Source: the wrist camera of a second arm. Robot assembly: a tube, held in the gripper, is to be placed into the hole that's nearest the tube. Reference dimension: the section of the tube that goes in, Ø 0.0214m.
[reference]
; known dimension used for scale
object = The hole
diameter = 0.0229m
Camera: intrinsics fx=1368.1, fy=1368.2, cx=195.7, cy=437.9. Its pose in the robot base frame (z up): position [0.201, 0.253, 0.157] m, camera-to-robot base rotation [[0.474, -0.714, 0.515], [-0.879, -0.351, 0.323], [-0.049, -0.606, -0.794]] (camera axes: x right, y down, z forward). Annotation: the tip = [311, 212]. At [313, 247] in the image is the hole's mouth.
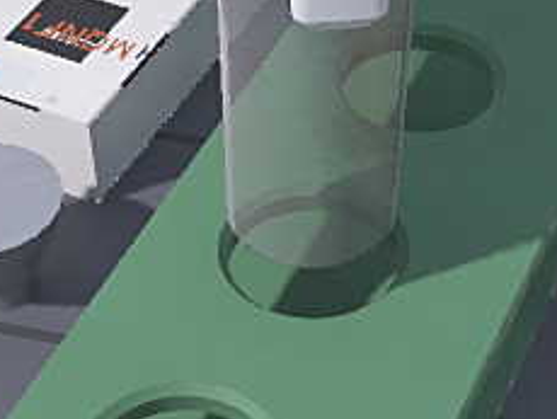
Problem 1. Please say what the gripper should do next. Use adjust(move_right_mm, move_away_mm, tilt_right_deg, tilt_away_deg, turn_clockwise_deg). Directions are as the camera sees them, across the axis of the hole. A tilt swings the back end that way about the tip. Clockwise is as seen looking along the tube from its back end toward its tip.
adjust(0.4, 0.4, 0, 0, 0)

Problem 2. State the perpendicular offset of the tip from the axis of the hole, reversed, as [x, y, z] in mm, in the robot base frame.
[0.5, -0.2, 0.0]

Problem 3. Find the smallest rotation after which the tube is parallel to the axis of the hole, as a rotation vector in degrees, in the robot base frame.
[0, 0, 0]

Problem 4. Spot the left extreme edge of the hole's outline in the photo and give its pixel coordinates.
[227, 246]

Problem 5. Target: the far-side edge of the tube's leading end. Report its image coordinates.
[312, 162]

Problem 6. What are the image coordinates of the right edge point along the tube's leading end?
[386, 213]

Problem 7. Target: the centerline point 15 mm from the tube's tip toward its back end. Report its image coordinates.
[313, 120]

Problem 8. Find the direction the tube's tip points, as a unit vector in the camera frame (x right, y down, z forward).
[0.05, 0.61, 0.79]

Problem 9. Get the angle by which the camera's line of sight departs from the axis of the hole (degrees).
45

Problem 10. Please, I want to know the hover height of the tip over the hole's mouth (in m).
0.0066

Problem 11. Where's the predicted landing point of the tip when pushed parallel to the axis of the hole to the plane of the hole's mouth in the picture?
[310, 250]
